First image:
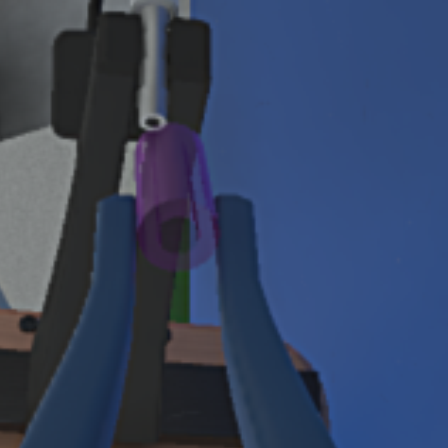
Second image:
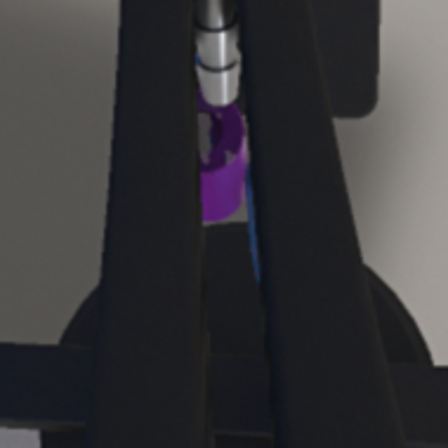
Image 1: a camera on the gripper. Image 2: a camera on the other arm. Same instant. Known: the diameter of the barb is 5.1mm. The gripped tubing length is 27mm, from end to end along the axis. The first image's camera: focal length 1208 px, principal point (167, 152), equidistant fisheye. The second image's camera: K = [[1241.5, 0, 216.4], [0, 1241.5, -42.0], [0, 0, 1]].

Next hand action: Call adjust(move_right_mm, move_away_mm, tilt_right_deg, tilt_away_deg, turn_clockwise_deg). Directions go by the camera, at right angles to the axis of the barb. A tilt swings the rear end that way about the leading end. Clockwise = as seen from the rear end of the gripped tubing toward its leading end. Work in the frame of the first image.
adjust(-2.7, 0.4, -2, 29, 0)

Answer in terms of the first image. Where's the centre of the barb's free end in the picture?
(152, 122)

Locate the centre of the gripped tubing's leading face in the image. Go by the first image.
(169, 155)

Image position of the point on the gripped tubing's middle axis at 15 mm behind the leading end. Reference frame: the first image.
(174, 197)

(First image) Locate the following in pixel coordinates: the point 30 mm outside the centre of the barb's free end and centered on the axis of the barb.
(149, 286)

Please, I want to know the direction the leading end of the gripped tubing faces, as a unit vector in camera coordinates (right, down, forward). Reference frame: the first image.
[-0.04, -0.39, 0.92]

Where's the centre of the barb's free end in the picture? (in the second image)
(219, 93)

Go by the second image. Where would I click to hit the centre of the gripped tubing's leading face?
(200, 131)

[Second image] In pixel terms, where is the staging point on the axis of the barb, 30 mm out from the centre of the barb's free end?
(229, 258)

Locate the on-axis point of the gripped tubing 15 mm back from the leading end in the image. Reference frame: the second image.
(205, 162)

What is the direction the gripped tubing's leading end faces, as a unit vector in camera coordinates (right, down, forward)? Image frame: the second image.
[-0.04, -0.40, -0.92]

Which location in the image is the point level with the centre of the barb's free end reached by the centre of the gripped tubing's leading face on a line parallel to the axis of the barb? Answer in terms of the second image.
(197, 90)

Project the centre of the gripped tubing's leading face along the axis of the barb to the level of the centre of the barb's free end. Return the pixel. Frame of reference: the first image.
(169, 120)

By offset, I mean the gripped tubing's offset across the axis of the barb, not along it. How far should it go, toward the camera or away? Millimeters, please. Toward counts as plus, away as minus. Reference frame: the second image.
+0.8 mm

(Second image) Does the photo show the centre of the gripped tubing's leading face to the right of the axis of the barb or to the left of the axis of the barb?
Left

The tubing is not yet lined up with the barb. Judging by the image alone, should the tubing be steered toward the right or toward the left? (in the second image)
Toward the right
